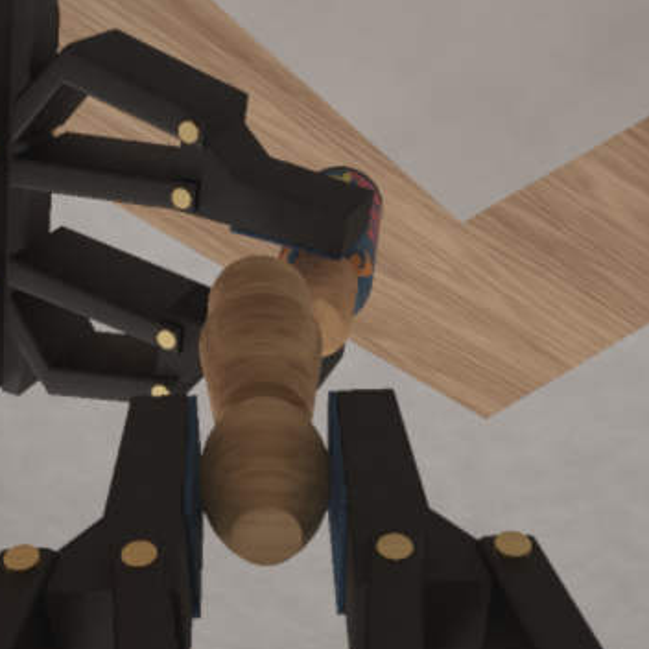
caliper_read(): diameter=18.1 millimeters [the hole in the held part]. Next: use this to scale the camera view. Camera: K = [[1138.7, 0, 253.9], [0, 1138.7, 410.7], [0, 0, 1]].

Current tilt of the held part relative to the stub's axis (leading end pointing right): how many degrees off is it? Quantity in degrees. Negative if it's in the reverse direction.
-8

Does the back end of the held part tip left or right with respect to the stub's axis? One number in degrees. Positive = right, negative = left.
8

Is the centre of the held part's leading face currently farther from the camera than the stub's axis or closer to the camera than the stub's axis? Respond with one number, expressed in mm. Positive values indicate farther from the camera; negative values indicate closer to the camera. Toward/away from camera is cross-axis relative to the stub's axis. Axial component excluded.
-2.4

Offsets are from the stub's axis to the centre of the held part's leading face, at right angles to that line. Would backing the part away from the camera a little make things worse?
No

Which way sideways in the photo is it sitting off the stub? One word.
left

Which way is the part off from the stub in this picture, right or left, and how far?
Left, 12.1 mm
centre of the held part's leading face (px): [259, 302]
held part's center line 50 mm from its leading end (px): [263, 412]
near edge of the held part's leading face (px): [272, 256]
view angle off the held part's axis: 22 degrees
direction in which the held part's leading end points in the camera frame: [-0.01, -0.47, 0.88]
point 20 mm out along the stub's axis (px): [302, 365]
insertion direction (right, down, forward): [0.14, -0.46, 0.88]
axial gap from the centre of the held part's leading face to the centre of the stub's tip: 1.7 mm
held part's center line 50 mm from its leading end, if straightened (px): [221, 410]
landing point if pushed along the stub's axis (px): [260, 299]
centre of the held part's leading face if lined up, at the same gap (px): [310, 329]
